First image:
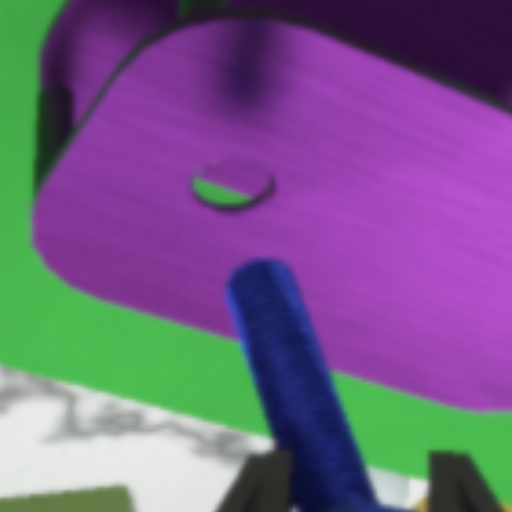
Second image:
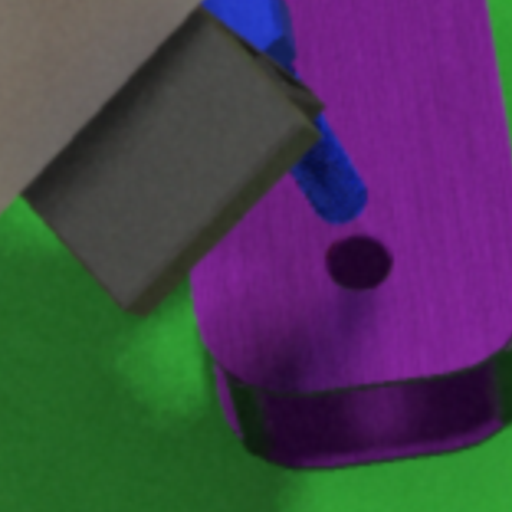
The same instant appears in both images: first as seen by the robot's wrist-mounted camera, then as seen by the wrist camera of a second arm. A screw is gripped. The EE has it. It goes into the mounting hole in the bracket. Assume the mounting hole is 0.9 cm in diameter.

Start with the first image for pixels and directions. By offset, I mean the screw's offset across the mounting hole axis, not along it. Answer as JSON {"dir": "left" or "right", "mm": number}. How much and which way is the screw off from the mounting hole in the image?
{"dir": "right", "mm": 2.2}
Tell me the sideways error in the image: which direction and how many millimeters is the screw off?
Right, 2.2 mm
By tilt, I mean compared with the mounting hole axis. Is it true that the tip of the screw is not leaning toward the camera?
Yes
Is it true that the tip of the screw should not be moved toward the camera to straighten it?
No
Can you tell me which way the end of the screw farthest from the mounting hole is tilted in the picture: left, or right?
Right
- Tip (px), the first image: (259, 284)
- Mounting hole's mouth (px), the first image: (232, 189)
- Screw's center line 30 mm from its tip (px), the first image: (327, 479)
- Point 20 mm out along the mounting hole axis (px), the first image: (242, 323)
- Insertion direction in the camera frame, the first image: [-0.10, -0.84, 0.54]
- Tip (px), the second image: (341, 201)
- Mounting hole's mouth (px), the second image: (359, 260)
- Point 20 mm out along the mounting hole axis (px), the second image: (349, 192)
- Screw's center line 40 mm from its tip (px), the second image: (243, 43)
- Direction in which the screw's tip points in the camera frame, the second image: [0.24, 0.32, 0.92]
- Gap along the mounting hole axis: 14.7 mm
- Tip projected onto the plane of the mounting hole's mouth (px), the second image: (349, 251)
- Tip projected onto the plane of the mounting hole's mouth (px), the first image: (251, 187)
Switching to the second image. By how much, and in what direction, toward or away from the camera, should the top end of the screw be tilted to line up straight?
3° toward the camera
